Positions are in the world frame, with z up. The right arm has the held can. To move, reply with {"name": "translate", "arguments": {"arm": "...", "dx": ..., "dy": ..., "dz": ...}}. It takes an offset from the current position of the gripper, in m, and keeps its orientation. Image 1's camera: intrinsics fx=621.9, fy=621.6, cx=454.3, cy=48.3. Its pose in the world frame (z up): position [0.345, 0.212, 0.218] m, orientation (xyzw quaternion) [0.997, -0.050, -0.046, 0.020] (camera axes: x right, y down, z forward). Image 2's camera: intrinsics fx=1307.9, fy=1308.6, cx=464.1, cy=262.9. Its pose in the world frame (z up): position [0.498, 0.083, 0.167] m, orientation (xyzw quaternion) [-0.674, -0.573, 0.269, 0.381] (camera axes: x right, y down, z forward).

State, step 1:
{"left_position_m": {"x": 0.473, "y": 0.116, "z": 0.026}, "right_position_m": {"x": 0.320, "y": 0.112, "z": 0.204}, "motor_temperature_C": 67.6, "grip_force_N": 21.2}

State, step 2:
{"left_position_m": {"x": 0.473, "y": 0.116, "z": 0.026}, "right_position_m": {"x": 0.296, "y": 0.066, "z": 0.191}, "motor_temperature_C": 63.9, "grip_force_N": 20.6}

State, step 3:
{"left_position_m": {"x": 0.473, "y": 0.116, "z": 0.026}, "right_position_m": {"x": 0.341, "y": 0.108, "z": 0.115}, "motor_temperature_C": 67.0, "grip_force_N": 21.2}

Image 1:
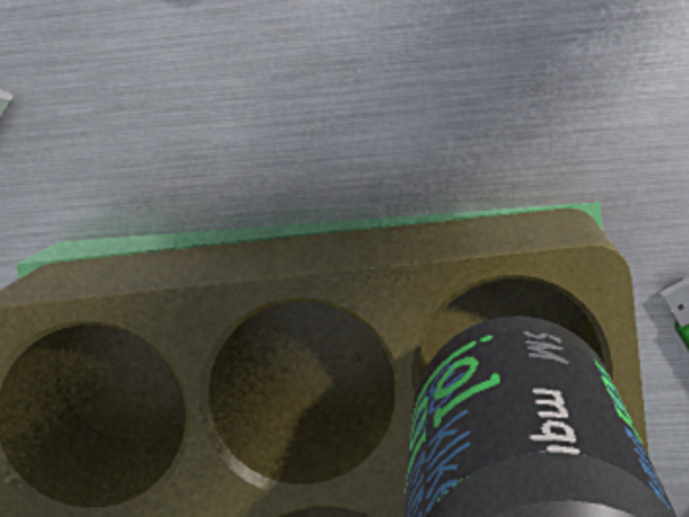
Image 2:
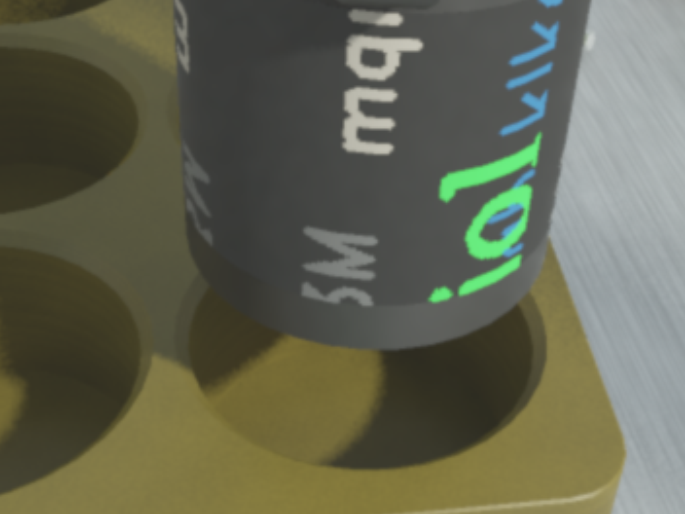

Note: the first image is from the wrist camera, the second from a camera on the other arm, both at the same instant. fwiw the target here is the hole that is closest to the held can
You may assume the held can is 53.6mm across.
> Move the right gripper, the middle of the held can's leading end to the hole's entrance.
{"name": "translate", "arguments": {"arm": "right", "dx": -0.001, "dy": 0.000, "dz": -0.018}}
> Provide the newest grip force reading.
21.2 N
